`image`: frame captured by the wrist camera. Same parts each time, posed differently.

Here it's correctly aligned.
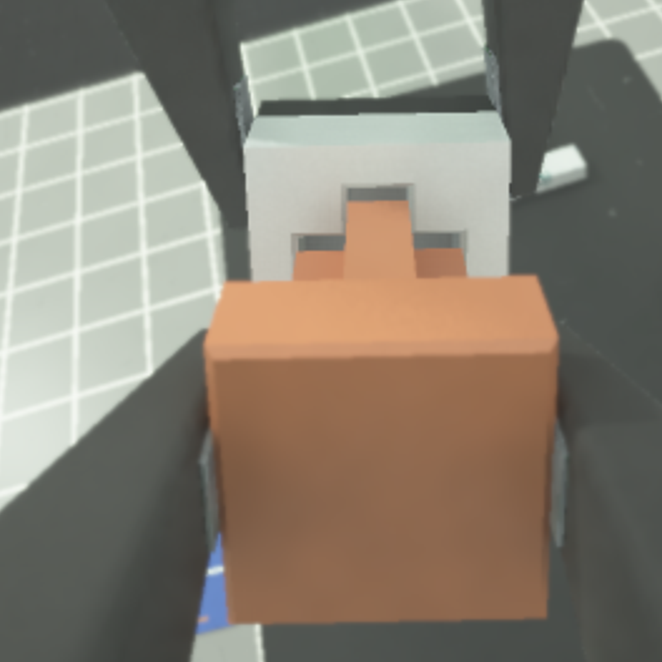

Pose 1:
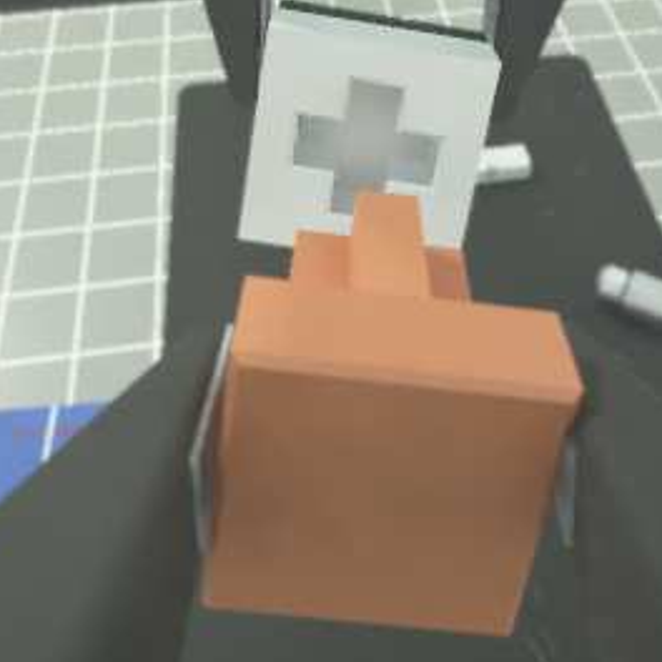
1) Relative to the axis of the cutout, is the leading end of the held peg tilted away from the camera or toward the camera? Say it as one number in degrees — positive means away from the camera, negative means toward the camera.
-5
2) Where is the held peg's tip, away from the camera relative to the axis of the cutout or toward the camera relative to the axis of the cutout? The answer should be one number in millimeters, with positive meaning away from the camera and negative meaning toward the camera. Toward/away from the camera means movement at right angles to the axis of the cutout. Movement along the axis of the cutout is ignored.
9
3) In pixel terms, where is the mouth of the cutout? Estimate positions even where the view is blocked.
(365, 153)

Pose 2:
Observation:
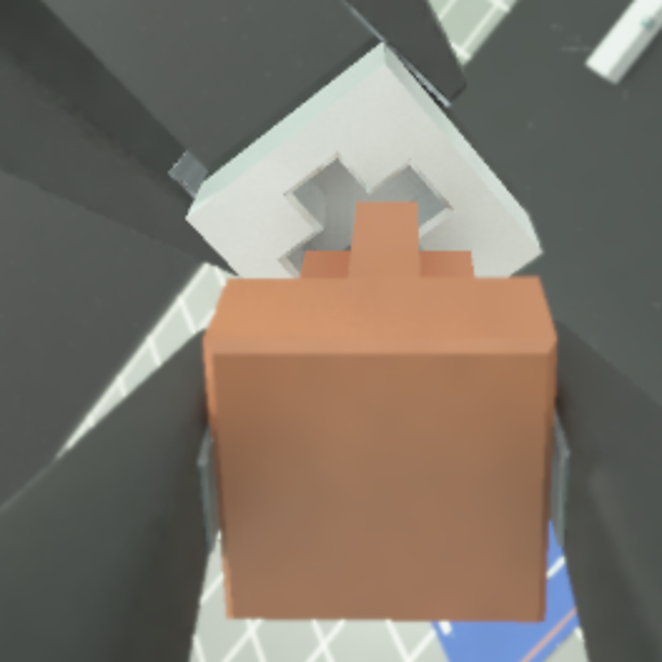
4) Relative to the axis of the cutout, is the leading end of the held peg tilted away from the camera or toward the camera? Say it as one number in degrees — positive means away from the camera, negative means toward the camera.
0
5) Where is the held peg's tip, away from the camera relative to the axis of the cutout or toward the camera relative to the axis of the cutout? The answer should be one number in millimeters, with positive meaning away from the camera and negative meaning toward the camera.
4
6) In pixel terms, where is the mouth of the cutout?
(365, 235)

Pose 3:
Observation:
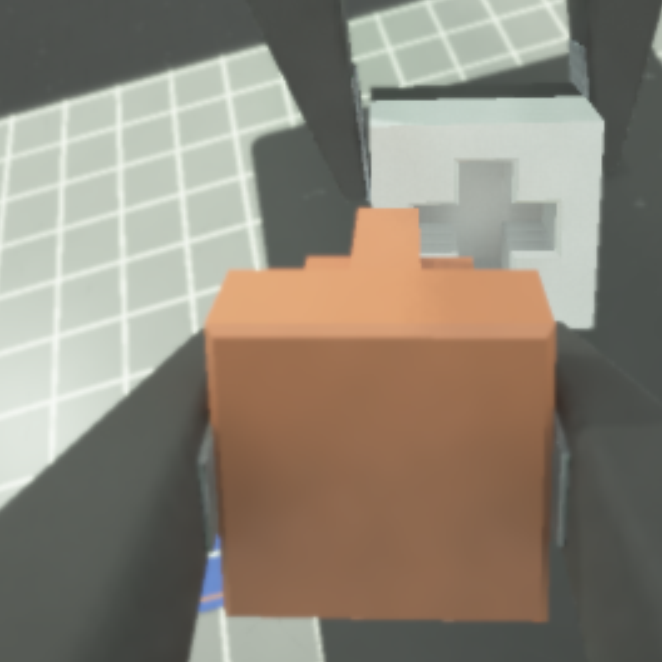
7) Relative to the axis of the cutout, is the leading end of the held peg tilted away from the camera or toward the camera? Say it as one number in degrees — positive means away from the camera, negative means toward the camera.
4
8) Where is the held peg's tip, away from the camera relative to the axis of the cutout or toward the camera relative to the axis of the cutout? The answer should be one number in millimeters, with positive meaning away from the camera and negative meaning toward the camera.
-5
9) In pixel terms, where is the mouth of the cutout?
(485, 230)

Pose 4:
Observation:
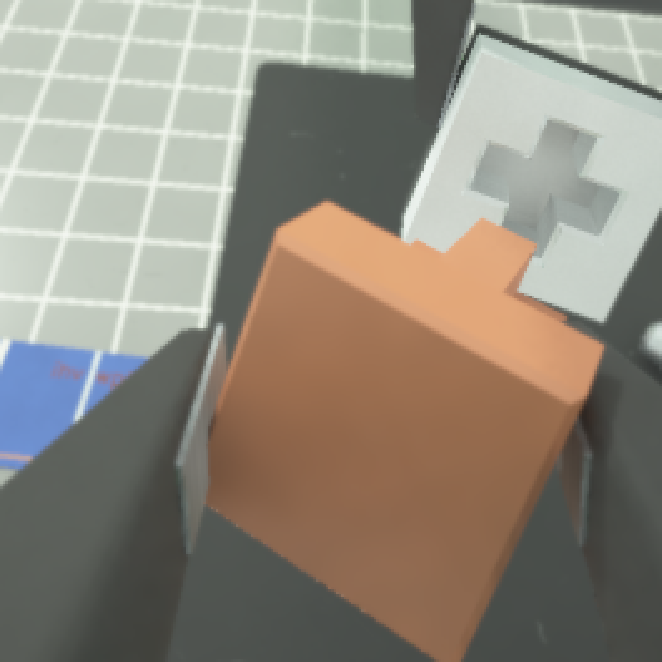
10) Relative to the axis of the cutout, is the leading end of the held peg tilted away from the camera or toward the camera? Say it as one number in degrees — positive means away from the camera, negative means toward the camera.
12
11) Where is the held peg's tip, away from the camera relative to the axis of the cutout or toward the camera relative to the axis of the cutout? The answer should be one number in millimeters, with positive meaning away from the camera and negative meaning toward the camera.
4
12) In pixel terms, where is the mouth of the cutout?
(545, 192)

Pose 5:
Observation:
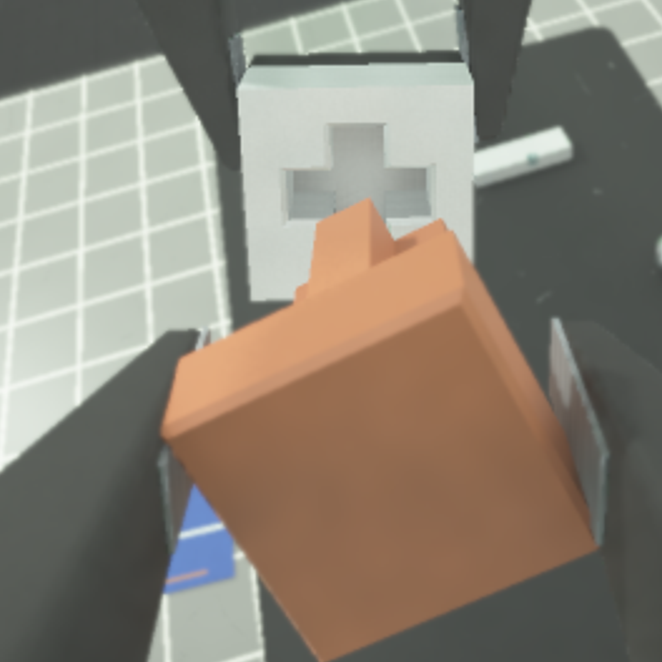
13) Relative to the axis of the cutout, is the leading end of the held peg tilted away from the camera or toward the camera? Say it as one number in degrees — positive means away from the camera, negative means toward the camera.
0
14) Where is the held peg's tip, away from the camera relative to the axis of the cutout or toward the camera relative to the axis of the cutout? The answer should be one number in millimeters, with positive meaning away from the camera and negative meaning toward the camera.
3
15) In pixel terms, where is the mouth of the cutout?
(358, 196)

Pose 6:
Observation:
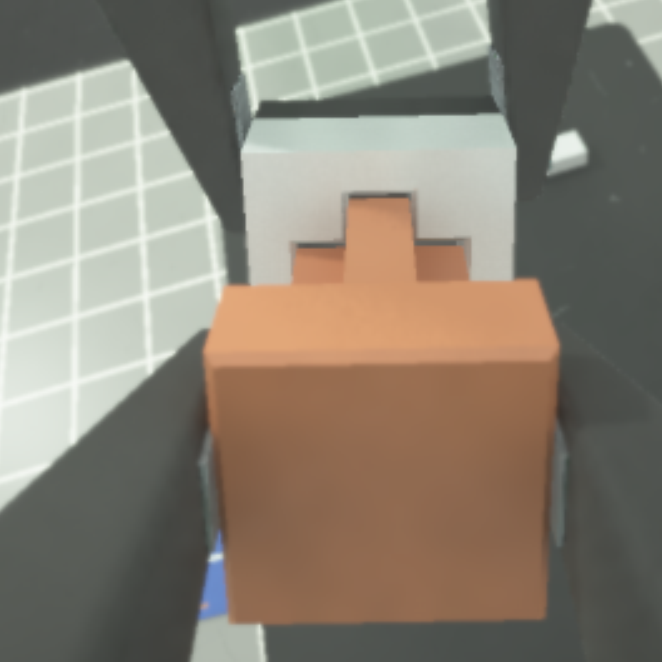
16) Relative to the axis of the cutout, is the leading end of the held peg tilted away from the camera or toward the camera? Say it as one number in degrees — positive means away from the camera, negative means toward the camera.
0
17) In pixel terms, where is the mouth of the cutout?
(381, 272)

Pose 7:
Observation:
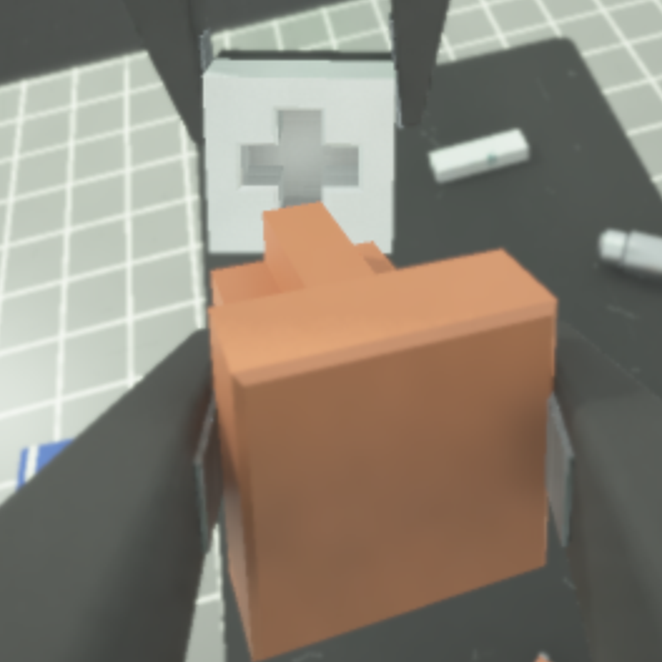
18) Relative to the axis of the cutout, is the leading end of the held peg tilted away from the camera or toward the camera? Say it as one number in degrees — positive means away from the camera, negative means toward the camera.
4
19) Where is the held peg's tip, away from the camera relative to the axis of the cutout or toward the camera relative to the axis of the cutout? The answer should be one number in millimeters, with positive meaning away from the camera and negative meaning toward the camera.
-5
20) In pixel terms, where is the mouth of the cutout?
(299, 167)
